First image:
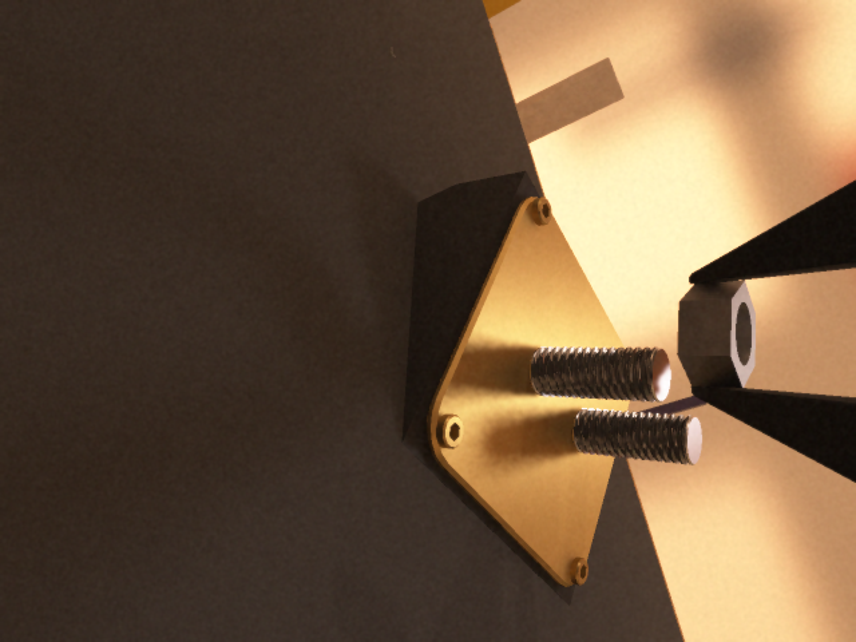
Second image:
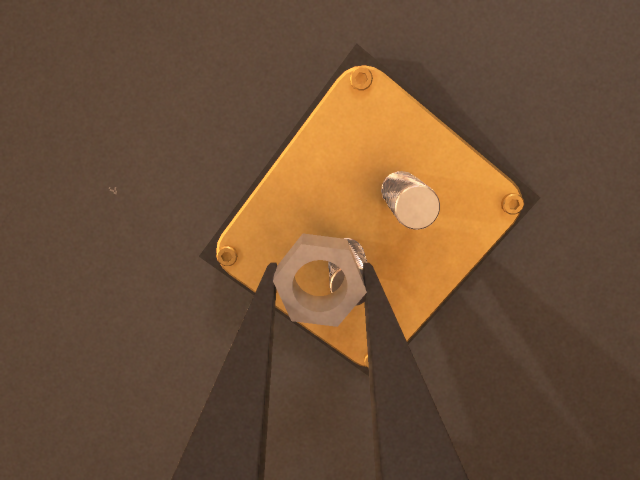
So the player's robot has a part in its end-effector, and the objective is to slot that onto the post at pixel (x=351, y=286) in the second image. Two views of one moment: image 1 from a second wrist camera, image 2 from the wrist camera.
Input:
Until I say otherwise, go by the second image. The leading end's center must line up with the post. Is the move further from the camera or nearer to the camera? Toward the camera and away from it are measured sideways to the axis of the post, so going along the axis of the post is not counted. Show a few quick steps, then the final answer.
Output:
The second image: leading end at (319, 272), post at (351, 286)
The first image: leading end at (692, 334), post at (661, 374)
Let g be the gap along the axis, d the offset away from the second image's camera, and s the offset to the right in the second image
s ≈ -7.9 mm
In the second image it looks -4.9 mm out along the axis: 0.36 g + 0.93 d + 0.08 s = -4.9
In the first image it looks 6.1 mm out along the axis: 0.94 g - 0.33 d + 0.05 s = 6.1
Solving: g = 4.7 mm, d = -6.4 mm
So: Further
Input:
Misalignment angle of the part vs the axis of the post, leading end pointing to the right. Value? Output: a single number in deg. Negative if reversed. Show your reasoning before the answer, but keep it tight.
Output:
Leading end at (319, 272)
10 mm back along its center line: (319, 286)
If it were straight, that would be at (319, 286)
The difference has a component of 0.2 px to the right
At about 4.27 px/mm, that's 0.2 / 4.27 = 0.0 mm
Its rear end leans asin(0.0 / 10) = 0° that way
So: 0
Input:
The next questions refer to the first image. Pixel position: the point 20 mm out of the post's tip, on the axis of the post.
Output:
(766, 377)
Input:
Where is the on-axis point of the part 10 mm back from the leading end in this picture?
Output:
(743, 333)
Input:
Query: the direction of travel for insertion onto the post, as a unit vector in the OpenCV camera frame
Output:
[-0.78, 0.02, 0.63]
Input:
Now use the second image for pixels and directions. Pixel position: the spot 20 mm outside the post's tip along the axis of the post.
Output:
(357, 317)
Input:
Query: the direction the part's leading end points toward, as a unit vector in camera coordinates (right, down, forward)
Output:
[0.00, -0.26, 0.97]
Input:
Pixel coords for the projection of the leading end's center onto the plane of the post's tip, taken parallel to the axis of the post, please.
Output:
(319, 266)
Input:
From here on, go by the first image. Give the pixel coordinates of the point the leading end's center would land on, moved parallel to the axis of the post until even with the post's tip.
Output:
(670, 334)
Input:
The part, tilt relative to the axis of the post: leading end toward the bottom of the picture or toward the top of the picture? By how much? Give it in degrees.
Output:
0°
